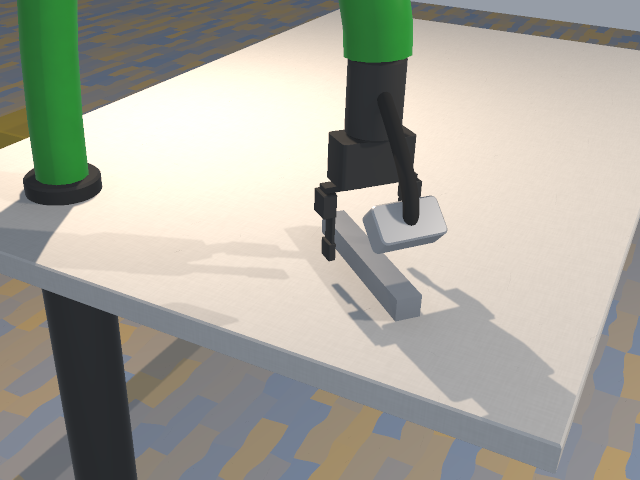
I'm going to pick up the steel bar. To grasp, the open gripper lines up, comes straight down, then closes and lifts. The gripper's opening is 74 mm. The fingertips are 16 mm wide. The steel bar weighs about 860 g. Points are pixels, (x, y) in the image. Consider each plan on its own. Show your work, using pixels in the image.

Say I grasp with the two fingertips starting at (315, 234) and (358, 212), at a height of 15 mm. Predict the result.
Way in: clear.
The fingers overlap it by 9 mm from their tips.
Width at the pads: 35 mm
Once gripped, the pads press on it about 15° from head-on.
Weight: about 860 g
Center of mass: (367, 260), 79 mm horizontally from the middle of where it's gripped
That's more twist than the pads can resist.
Answer: It swings in the fingers, since they grip too far from its center of mass.

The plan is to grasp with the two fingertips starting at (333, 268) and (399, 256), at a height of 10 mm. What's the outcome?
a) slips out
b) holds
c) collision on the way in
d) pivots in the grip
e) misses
Way in: clear.
The fingers overlap it by 14 mm from their tips.
Width at the pads: 25 mm
Once gripped, the pads press on it head-on.
Weight: about 860 g
Center of mass: (367, 260), 1 mm horizontally from the middle of where it's gripped
The pads can hold that.
Answer: b

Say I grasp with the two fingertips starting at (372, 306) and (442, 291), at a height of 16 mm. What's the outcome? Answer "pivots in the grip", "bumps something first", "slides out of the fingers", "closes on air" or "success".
Way in: clear.
The fingers overlap it by 8 mm from their tips.
Width at the pads: 26 mm
Once gripped, the pads press on it head-on.
Weight: about 860 g
Center of mass: (367, 260), 82 mm horizontally from the middle of where it's gripped
That's more twist than the pads can resist.
Answer: pivots in the grip

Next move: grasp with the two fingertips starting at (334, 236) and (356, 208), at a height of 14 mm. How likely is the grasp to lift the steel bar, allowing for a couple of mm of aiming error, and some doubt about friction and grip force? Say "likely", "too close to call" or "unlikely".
Way in: a finger hits the steel bar at (340, 233).
Answer: unlikely

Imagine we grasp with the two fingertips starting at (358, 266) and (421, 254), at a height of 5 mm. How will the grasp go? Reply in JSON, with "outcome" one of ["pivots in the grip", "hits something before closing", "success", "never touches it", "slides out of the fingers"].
Way in: a finger hits the steel bar at (362, 255).
Answer: {"outcome": "hits something before closing"}

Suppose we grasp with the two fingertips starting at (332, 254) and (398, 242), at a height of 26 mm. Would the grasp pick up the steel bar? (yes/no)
Way in: clear.
Between the pads: nothing. They close 3 mm short of it.
Answer: no

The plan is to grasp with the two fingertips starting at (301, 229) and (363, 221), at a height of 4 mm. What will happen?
Way in: clear.
The fingers overlap it by 19 mm from their tips.
Width at the pads: 25 mm
Once gripped, the pads press on it head-on.
Weight: about 860 g
Center of mass: (367, 260), 91 mm horizontally from the middle of where it's gripped
That's more twist than the pads can resist.
Answer: It swings in the fingers, since they grip too far from its center of mass.

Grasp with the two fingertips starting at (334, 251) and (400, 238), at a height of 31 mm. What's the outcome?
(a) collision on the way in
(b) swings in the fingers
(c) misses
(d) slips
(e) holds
Way in: clear.
Between the pads: nothing. They close 7 mm short of it.
Answer: c
